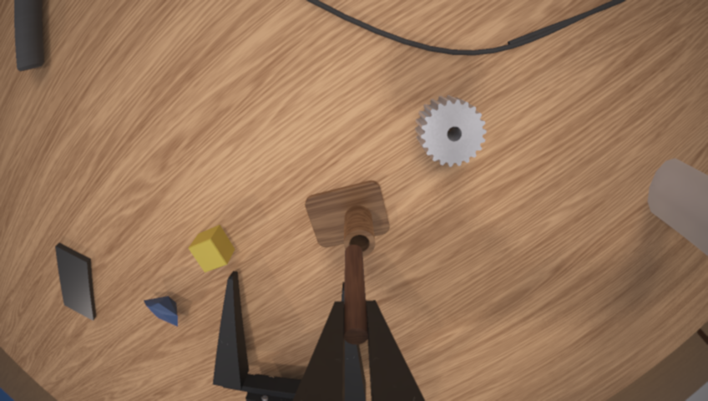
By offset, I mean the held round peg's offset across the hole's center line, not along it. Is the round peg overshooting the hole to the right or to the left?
left

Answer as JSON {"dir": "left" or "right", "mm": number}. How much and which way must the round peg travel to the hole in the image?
{"dir": "right", "mm": 3.2}
